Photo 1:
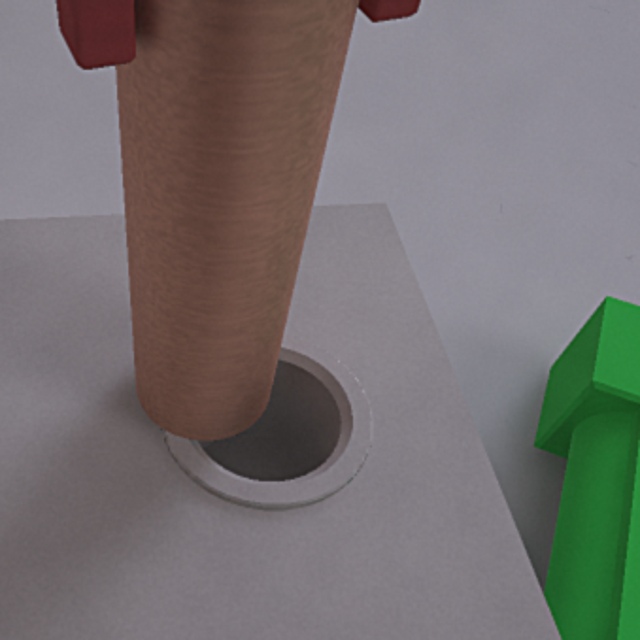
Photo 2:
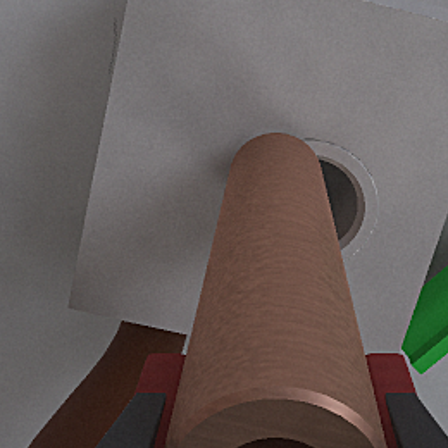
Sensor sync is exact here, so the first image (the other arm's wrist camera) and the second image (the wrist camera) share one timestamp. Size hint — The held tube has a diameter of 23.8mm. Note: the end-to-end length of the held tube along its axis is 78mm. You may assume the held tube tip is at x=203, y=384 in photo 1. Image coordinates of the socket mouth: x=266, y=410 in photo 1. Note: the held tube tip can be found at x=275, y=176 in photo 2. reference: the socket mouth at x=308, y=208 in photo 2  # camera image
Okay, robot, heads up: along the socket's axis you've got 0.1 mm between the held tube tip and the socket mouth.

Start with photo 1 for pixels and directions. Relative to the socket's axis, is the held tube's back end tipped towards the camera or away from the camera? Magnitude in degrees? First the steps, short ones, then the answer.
If it were straight, the held tube would be seen about 38° from end-on
It's seen about 38° from end-on
Its back end leans 38 - 38 = 0°
Answer: 0°

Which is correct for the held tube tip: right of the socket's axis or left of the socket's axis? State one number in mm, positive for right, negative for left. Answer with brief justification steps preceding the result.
Tip at x=203, y=384, socket at x=266, y=410
Gap along the axis ≈ 0.1 mm
Pushed straight in, it lands at x=203, y=384
Its miss has a component of 66.9 px left
Scale that way ≈ 5.72 px/mm
Offset = 66.9 / 5.72 = 11.7 mm
Answer: -11.7

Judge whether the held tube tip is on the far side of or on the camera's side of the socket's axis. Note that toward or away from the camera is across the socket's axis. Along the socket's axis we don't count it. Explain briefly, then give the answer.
Photo 1: tip at x=203, y=384, socket at x=266, y=410
Photo 2: tip at x=275, y=176, socket at x=308, y=208
Let g be the gap along the axis, d the offset away from photo 1's camera, and s the offset to the right in photo 1
s ≈ -11.7 mm
In photo 1 it looks 2.2 mm out along the axis: 0.59 g + 0.8 d + 0.07 s = 2.2
In photo 2 it looks -8.8 mm out along the axis: 0.46 g - 0.71 d + 0.54 s = -8.8
Solving: g = 0.2 mm, d = 3.6 mm
Answer: far side

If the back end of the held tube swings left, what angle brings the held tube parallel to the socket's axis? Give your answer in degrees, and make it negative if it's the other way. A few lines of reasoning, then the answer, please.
Tip at x=203, y=384
50 mm back along its center line: x=224, y=112
If it were straight, that would be at x=224, y=112
The difference has a component of 0.0 px right
At about 8.88 px/mm, that's 0.0 / 8.88 = 0.0 mm
Its back end leans asin(0.0 / 50) = 0° that way
Answer: 0
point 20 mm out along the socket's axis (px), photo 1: x=284, y=332
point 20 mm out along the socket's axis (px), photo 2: x=314, y=251
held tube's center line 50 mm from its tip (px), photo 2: x=275, y=307
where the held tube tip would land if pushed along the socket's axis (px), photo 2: x=275, y=176
